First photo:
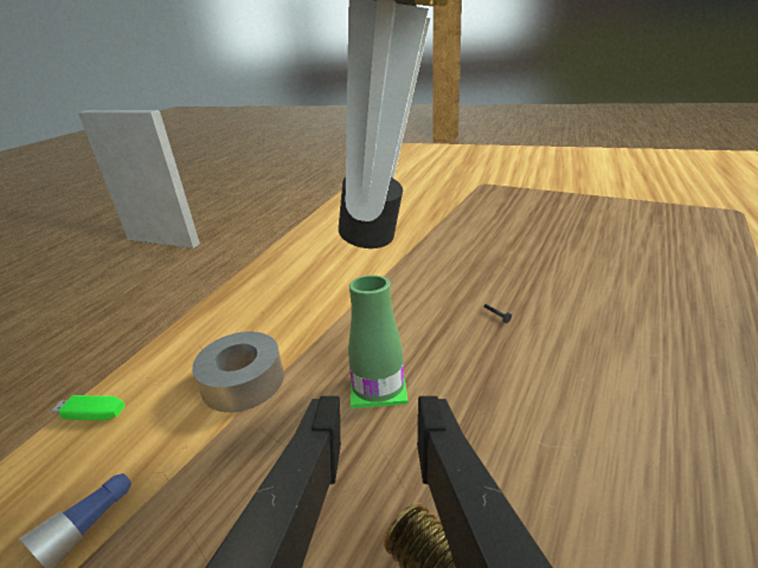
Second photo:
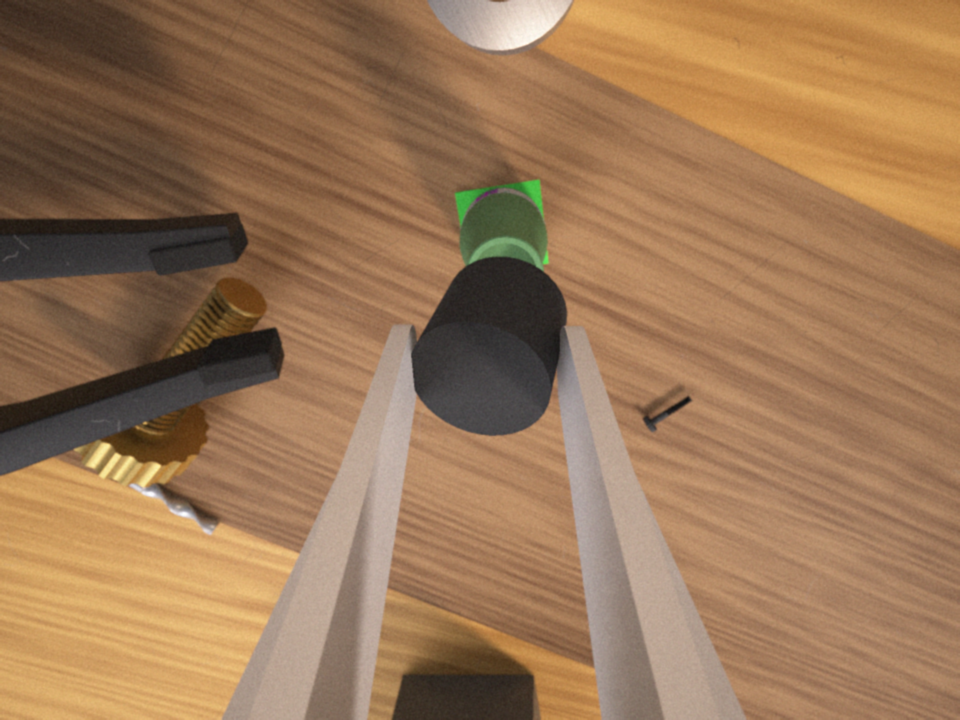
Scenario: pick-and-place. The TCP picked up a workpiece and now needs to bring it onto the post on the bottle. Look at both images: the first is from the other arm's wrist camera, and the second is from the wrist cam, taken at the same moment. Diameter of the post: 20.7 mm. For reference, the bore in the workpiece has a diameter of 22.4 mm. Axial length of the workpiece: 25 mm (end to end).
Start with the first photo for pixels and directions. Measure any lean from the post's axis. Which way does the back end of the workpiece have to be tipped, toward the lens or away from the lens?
Away from the lens

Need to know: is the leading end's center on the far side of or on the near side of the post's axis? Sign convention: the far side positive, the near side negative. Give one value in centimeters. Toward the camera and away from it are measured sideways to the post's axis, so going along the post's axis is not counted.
-0.02

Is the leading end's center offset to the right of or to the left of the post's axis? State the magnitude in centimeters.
Right, 0.06 cm

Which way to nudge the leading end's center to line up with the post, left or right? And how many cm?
Left, 0.06 cm

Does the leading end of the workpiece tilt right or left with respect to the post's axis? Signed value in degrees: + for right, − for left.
-11

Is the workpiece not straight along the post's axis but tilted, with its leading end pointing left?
Yes
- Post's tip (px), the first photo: (369,283)
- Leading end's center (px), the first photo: (366,232)
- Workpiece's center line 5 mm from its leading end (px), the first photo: (367,223)
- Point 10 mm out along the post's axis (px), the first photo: (367,265)
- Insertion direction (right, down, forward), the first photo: [0.07, 0.89, 0.44]
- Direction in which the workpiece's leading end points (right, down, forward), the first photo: [-0.14, 0.75, 0.64]
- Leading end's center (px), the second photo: (505,311)
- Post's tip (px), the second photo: (504,275)
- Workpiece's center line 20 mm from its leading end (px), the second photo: (484,367)
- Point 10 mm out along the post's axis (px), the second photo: (505,286)
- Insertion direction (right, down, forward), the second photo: [0.03, -0.41, 0.91]
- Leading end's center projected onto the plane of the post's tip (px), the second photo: (504,277)
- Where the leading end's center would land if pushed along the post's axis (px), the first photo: (370,283)

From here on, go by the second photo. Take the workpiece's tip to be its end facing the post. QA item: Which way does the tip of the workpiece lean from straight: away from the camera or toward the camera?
The tip leans 13° toward the camera.

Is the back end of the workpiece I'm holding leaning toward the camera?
No.
